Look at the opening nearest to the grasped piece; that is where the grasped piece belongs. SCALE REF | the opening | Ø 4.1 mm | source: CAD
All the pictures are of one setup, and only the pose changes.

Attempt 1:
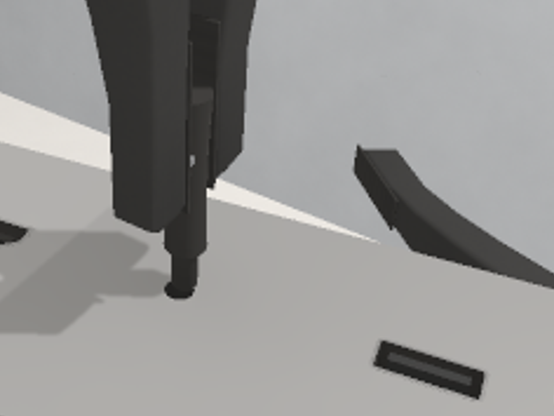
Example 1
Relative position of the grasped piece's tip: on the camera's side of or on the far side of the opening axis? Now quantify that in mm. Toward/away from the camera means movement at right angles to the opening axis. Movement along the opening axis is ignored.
Far side, 1.3 mm

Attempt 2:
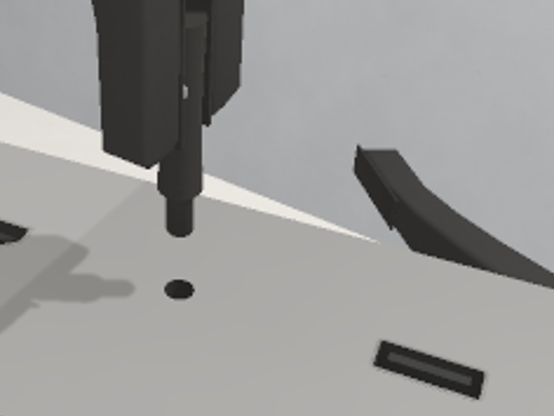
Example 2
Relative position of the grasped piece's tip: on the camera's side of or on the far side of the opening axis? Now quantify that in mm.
0.0 mm

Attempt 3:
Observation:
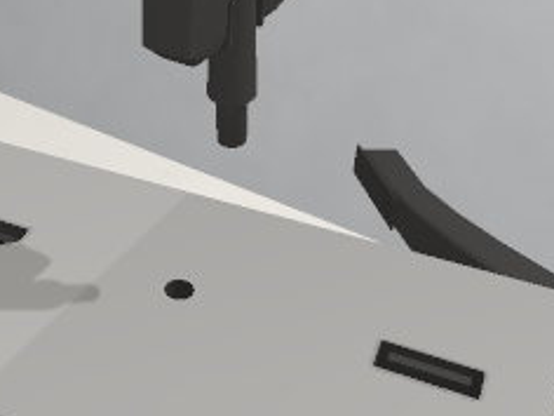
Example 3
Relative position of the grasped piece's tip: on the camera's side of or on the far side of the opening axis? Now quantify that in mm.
Camera's side, 0.6 mm

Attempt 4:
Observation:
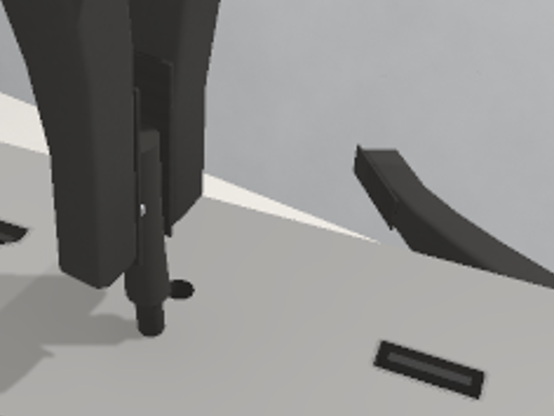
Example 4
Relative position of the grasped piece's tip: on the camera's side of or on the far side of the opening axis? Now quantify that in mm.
Camera's side, 7.5 mm

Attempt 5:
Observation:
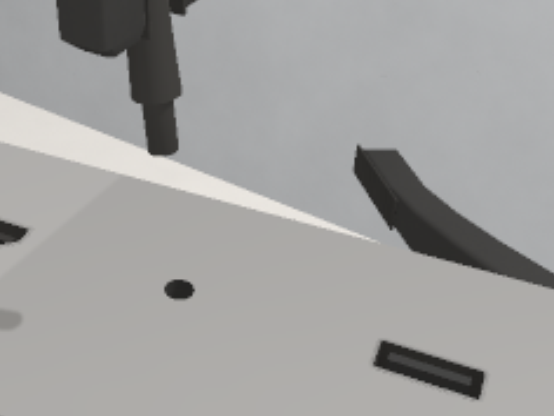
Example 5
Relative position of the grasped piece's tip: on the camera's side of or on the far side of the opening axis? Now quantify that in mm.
Camera's side, 6.5 mm

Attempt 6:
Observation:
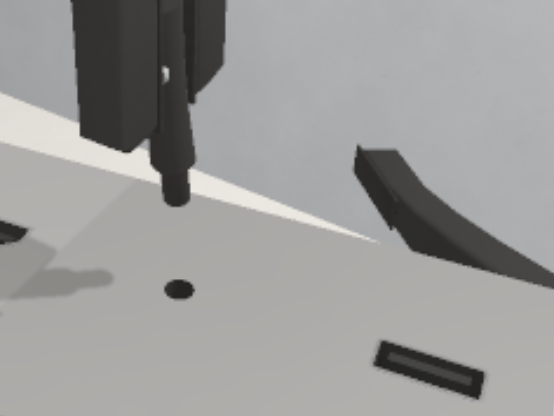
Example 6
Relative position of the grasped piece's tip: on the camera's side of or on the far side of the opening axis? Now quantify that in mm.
Far side, 2.0 mm

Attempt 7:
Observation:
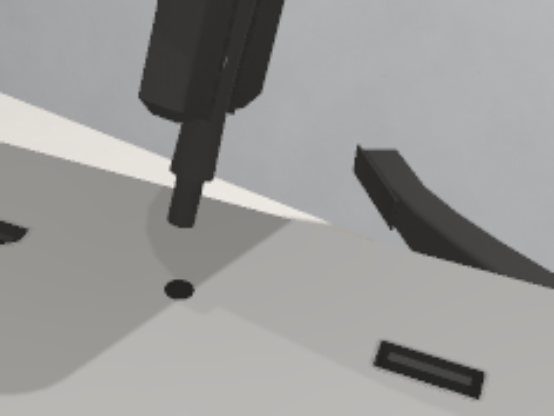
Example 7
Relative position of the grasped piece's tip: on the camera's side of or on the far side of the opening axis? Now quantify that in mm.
Far side, 0.1 mm

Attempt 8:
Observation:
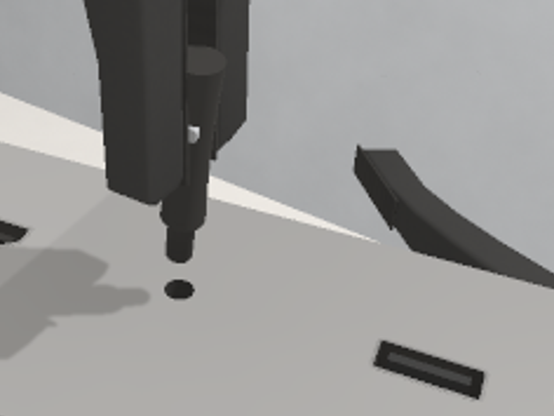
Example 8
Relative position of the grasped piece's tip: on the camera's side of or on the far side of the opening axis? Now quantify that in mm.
Camera's side, 1.5 mm
